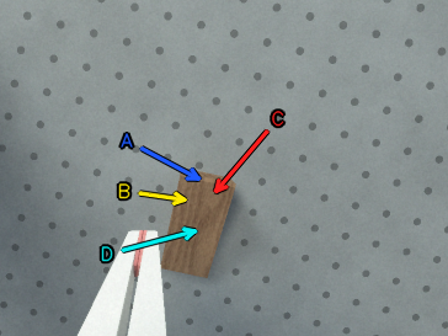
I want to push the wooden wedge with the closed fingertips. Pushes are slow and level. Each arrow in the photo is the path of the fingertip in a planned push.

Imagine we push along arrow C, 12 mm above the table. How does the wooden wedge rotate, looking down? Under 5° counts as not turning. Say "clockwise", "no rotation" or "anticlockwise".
no rotation
